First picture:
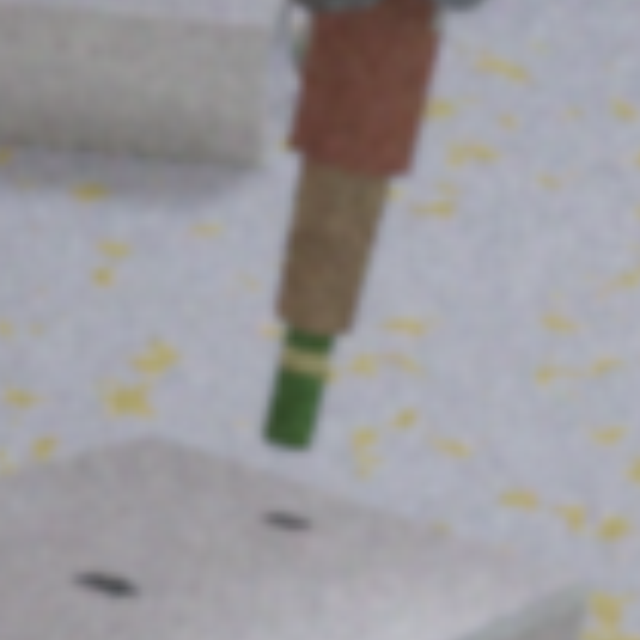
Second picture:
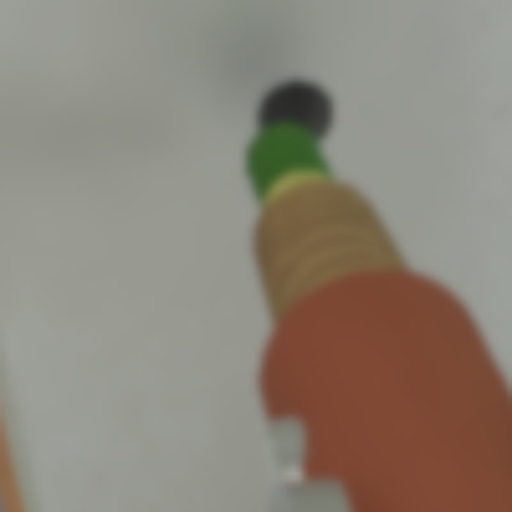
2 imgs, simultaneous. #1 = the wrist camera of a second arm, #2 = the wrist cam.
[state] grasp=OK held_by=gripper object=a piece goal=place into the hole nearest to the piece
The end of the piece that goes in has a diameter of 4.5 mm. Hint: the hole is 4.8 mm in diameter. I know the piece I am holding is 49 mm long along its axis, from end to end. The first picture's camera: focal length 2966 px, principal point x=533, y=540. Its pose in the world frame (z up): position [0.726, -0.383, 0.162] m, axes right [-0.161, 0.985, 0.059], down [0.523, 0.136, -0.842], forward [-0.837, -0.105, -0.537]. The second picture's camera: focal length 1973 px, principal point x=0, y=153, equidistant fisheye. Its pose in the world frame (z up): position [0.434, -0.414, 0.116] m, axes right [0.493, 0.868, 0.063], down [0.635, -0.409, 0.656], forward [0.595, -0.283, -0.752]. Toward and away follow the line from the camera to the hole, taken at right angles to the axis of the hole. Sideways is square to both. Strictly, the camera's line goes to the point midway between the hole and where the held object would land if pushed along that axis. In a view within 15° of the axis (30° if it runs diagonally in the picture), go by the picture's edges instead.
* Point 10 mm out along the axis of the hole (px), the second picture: x=319, y=184
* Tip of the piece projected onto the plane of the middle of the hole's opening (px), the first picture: x=273, y=514
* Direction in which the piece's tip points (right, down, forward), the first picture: [-0.23, 0.93, 0.29]
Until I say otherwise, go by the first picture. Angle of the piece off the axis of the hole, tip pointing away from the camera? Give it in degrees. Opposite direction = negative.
+1
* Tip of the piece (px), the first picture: x=286, y=443
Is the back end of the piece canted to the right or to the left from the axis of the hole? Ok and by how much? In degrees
Right, 2 deg
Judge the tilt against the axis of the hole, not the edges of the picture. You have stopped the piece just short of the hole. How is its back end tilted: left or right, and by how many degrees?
Right, 2°
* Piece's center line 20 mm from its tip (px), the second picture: x=349, y=316
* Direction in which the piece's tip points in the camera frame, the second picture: [-0.04, -0.39, 0.92]
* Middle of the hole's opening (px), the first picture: x=286, y=520
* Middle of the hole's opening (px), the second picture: x=296, y=116
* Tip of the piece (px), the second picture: x=282, y=157
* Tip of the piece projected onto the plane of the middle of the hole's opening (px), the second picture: x=268, y=113
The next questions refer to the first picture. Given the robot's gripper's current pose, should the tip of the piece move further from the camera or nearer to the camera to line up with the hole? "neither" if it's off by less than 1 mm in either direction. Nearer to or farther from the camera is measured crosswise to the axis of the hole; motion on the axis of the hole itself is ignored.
Nearer
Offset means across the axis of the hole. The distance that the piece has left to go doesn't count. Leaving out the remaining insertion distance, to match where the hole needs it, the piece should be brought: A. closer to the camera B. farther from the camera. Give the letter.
A
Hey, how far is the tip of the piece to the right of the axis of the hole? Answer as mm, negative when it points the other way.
-1.2
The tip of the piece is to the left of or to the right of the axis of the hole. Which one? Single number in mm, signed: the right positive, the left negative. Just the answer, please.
-1.2
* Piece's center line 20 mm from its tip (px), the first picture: x=335, y=221
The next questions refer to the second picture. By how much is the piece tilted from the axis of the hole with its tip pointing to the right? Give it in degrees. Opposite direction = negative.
-2
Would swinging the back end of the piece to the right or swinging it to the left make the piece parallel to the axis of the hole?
Left
